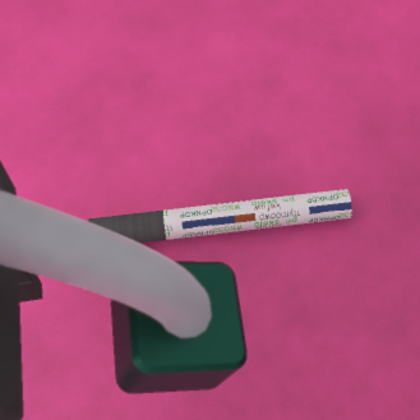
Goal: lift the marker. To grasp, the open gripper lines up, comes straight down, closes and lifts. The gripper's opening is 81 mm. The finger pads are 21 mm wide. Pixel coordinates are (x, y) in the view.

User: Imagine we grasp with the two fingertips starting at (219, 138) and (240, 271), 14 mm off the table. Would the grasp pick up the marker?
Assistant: No
